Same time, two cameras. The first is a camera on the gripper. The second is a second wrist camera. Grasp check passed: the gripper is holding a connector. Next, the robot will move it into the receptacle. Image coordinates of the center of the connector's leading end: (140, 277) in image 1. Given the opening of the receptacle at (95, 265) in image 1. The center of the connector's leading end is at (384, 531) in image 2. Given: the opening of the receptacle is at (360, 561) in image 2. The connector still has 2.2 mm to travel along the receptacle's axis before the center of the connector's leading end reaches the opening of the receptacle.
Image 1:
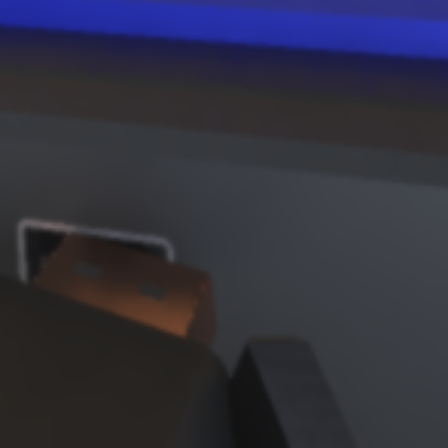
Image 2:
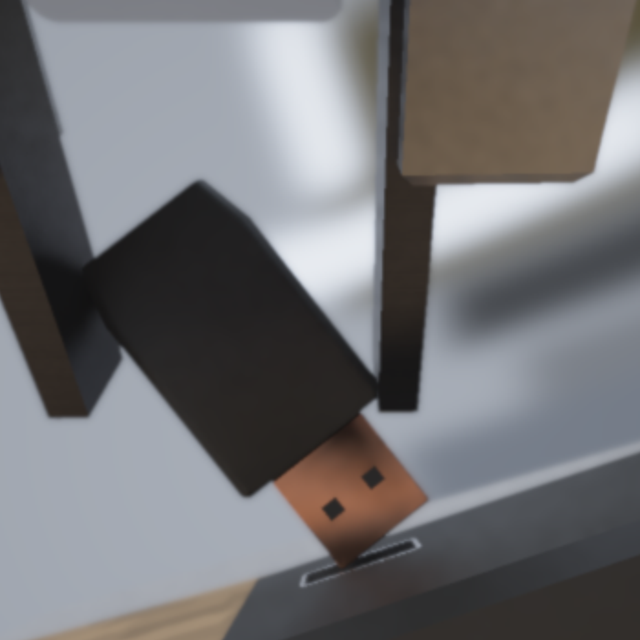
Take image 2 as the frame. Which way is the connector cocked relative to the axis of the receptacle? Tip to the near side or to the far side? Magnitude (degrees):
3° to the far side
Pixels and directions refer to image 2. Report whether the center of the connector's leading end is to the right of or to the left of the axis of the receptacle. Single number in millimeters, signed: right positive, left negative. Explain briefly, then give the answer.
Tip at (384, 531), receptacle at (360, 561)
Gap along the axis ≈ 2.2 mm
Pushed straight in, it lands at (390, 550)
Its miss has a component of 32.7 px right
Scale that way ≈ 9.19 px/mm
Offset = 32.7 / 9.19 = 3.6 mm
So: 3.6
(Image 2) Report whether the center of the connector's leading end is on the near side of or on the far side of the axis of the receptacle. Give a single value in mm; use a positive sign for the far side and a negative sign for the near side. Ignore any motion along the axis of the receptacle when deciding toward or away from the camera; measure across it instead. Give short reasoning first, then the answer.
Image 2: tip at (384, 531), receptacle at (360, 561)
Image 1: tip at (140, 277), receptacle at (95, 265)
Let g be the gap along the axis, d the offset away from image 2's camera, and s the offset to the right in image 2
s ≈ 3.6 mm
In image 2 it looks 2.3 mm out along the axis: 0.98 g + 0.21 d - 0.01 s = 2.3
In image 1 it looks 0.6 mm out along the axis: 0.4 g - 0.92 d + 0.05 s = 0.6
Solving: g = 2.3 mm, d = 0.5 mm
So: 0.5
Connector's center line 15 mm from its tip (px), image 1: (87, 374)
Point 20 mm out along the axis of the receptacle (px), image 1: (114, 406)
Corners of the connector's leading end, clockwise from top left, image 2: (340, 560), (423, 494), (431, 500), (341, 571)
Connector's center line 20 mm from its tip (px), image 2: (270, 387)
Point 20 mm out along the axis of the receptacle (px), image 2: (303, 386)
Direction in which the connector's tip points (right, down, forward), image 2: [0.62, 0.79, 0.03]
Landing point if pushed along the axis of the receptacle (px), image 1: (137, 265)
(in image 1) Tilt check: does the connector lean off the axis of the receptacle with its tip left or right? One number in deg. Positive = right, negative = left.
20
